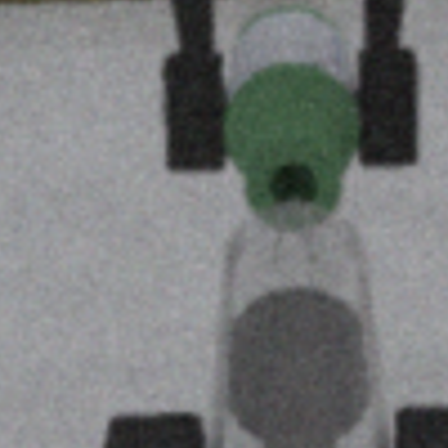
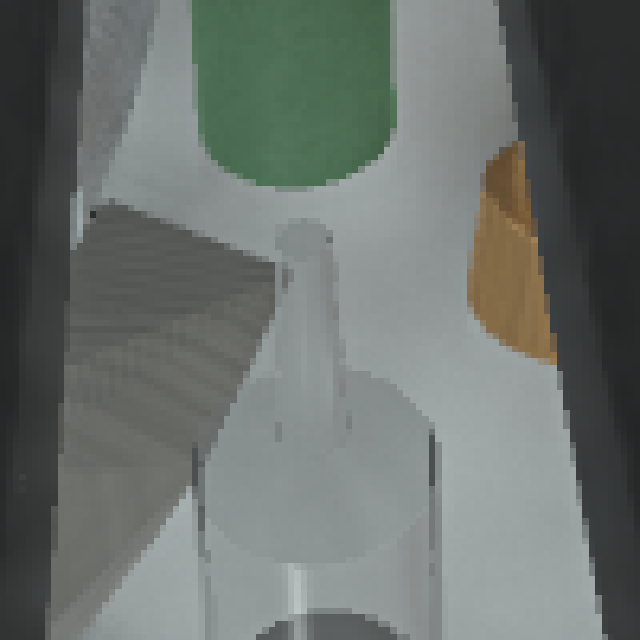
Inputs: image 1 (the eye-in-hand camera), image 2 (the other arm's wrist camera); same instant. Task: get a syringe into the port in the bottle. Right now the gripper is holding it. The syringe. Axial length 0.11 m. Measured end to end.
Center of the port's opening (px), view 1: [293, 186]
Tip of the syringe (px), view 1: [294, 212]
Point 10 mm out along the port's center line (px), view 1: [294, 213]
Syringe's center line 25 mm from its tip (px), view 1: [296, 292]
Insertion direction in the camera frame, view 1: [-0.04, -0.30, 0.95]
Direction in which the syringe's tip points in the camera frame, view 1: [-0.04, -0.30, 0.95]
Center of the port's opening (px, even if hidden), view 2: [297, 118]
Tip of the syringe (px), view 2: [303, 239]
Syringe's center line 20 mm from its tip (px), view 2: [315, 473]
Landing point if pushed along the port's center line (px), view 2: [297, 118]
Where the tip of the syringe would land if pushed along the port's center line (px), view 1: [293, 186]
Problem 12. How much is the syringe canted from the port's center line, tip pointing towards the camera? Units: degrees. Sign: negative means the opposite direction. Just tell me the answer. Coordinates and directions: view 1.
0.0
